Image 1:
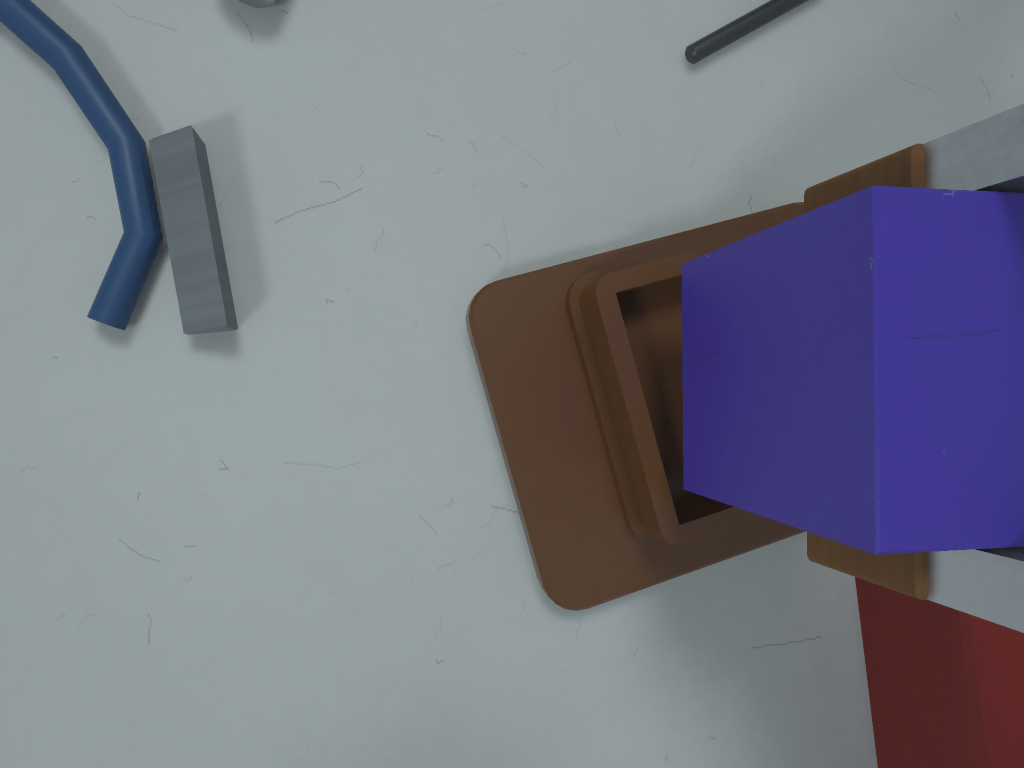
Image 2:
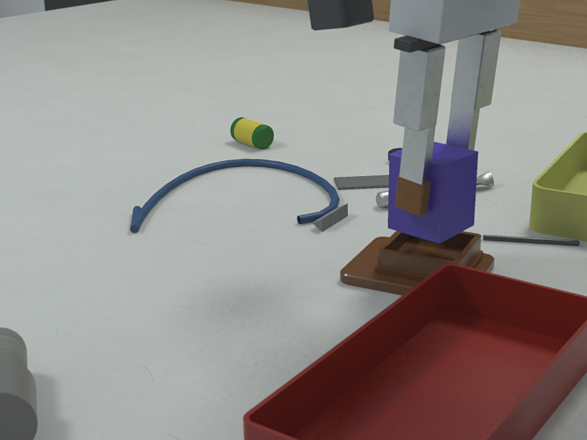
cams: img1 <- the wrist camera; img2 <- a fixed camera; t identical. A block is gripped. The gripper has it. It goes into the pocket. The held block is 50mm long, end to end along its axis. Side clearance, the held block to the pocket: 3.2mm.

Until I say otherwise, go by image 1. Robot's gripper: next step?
Roll the block 16° counterclockwise, as seen from its rear end. Then slide it straight in.
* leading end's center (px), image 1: (784, 376)
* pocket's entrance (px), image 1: (755, 376)
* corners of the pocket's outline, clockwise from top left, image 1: (615, 292), (828, 234), (885, 455), (679, 525)
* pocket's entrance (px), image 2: (430, 242)
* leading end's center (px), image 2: (430, 227)
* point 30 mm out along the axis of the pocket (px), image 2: (432, 197)
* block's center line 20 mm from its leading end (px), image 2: (432, 197)
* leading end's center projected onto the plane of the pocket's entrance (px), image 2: (430, 242)
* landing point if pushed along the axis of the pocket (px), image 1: (755, 377)
